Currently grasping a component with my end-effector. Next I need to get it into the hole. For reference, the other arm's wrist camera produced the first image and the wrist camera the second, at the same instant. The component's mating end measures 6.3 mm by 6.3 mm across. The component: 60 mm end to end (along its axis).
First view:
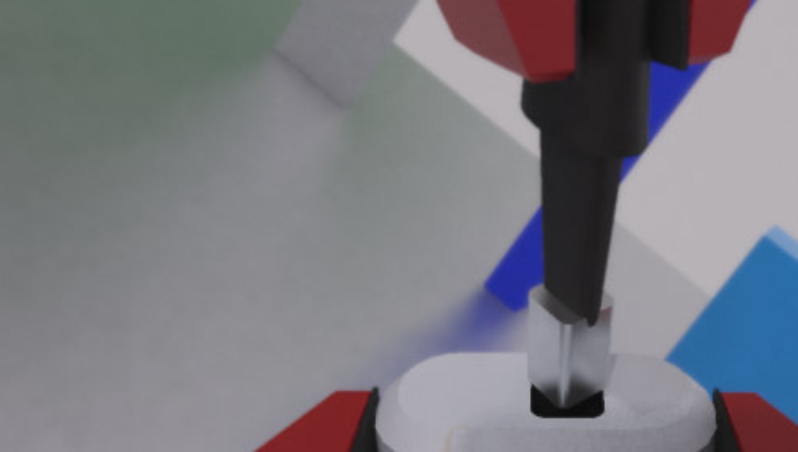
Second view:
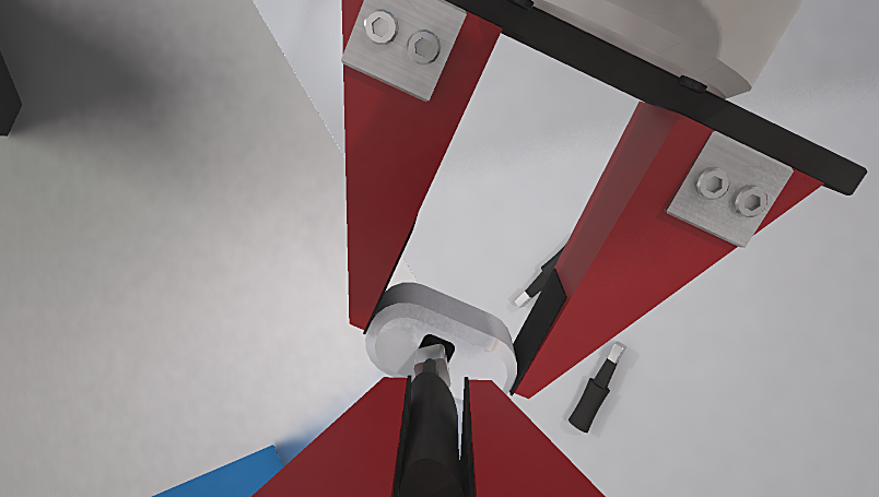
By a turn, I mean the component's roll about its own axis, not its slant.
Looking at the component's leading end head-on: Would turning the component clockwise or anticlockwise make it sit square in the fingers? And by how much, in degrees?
Anticlockwise, 15°
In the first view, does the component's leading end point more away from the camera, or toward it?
Away
